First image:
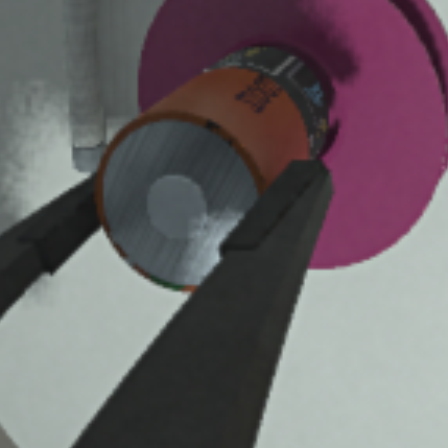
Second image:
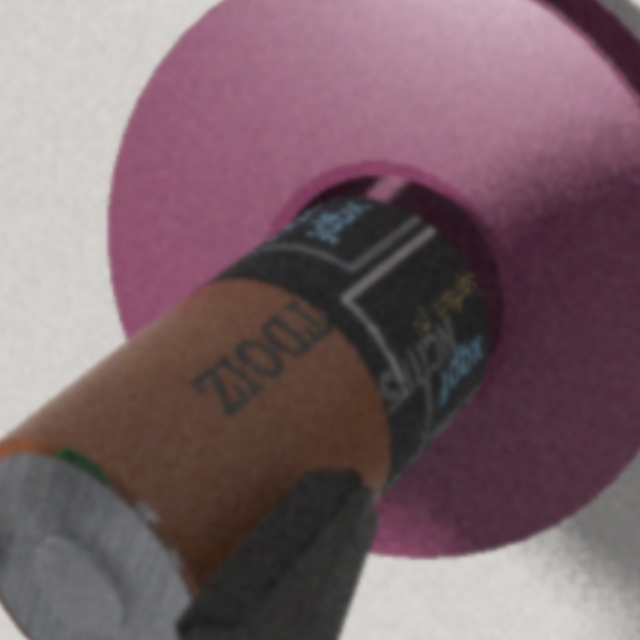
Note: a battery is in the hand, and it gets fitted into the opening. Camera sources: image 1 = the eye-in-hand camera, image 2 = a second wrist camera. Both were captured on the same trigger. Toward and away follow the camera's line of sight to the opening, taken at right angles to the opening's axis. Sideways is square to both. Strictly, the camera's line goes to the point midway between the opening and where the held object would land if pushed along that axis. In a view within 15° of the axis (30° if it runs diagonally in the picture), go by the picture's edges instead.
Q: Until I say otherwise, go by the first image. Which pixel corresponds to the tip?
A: [262, 114]

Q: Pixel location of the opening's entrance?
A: [276, 108]

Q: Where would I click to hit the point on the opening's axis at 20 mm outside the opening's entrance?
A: [241, 141]

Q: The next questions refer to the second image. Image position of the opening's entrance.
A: [383, 299]

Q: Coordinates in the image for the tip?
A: [379, 315]

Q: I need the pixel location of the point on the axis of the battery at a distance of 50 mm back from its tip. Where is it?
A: [145, 524]

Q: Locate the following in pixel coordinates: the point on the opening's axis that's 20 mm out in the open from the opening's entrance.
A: [326, 351]

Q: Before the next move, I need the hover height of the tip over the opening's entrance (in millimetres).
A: 5.1 mm

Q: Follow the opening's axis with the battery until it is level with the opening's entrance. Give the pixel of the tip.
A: [392, 302]

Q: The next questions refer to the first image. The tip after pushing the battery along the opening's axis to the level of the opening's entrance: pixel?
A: [271, 106]

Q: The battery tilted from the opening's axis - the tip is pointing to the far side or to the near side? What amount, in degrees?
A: far side, 13 degrees

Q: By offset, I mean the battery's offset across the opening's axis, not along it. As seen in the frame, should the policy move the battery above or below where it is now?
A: Below

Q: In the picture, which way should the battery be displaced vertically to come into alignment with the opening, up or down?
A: Down

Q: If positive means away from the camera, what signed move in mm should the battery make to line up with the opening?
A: -0.8 mm

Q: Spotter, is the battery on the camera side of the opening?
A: No

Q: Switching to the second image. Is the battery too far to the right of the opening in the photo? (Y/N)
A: Y
